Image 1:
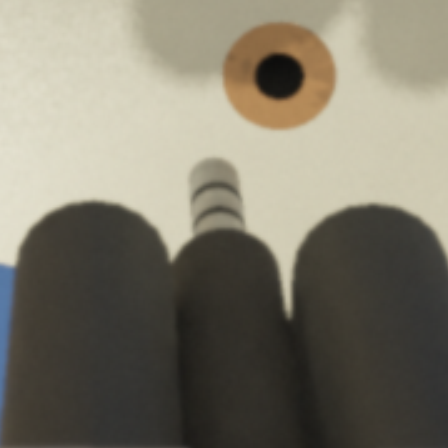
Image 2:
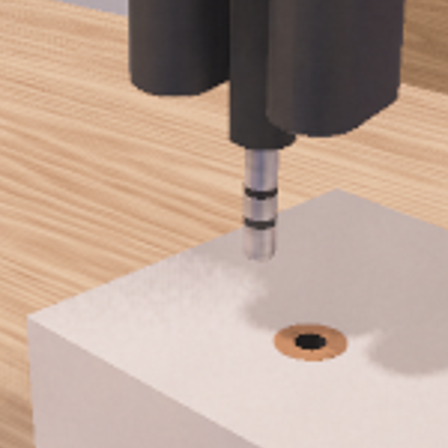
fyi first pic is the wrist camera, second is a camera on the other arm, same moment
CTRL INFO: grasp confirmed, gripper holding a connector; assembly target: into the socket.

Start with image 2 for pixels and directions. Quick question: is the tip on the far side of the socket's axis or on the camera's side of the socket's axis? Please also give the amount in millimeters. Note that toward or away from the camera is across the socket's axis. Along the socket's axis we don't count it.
Camera's side, 0.6 mm
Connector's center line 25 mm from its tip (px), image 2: (265, 34)
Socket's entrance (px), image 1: (279, 76)
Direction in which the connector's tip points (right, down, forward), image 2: [0.00, 0.86, 0.51]
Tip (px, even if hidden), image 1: (213, 177)
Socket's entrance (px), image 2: (310, 342)
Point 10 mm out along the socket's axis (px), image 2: (314, 260)
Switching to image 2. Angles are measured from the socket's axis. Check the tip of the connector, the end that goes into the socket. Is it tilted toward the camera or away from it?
Away from it
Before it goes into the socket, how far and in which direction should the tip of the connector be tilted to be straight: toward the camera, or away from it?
4° toward the camera
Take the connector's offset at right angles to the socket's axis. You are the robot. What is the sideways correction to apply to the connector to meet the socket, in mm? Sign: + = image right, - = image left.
+5.9 mm
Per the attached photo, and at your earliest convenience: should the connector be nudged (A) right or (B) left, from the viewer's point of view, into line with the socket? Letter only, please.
A
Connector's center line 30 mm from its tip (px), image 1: (240, 425)
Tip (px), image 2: (258, 256)
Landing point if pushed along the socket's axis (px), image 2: (256, 342)
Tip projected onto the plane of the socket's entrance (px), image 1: (211, 119)
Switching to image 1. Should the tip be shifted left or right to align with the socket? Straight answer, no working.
Right
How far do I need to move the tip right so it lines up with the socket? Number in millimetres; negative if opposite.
5.2
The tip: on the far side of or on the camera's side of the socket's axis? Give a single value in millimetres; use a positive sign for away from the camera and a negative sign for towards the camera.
3.0
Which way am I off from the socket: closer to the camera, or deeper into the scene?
Deeper into the scene.
